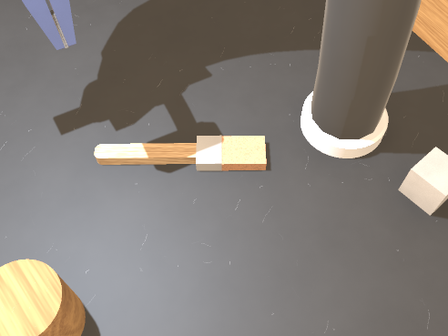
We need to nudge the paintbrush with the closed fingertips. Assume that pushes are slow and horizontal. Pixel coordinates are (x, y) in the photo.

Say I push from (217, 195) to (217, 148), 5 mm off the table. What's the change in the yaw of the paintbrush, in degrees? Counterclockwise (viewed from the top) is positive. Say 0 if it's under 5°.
22

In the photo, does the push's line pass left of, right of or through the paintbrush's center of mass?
Right of it

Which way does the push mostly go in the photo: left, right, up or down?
up
